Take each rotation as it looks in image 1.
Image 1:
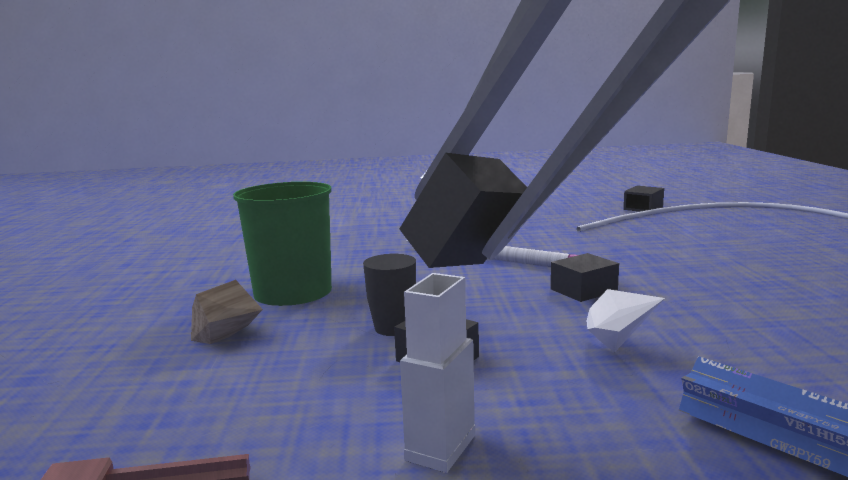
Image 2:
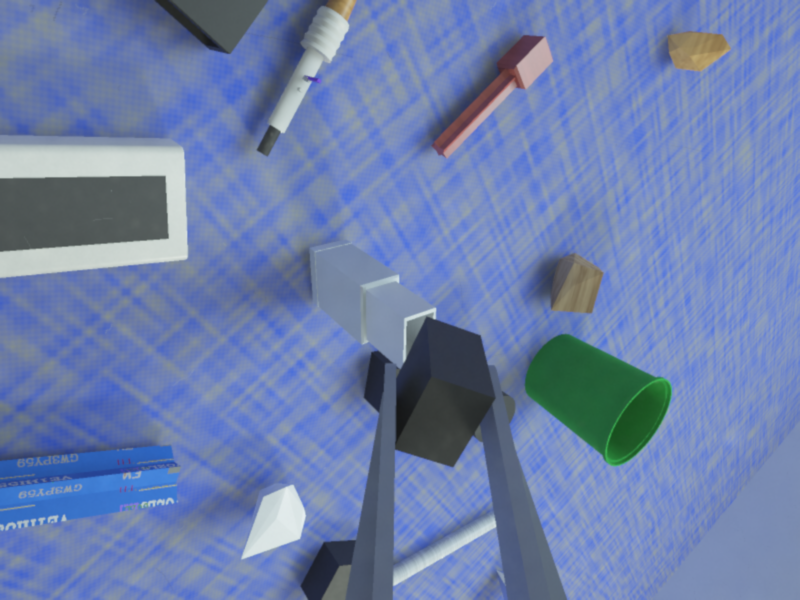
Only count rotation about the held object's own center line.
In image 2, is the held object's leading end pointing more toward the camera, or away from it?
away

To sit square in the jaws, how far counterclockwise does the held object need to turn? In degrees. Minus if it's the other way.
+21

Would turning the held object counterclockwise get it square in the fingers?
yes
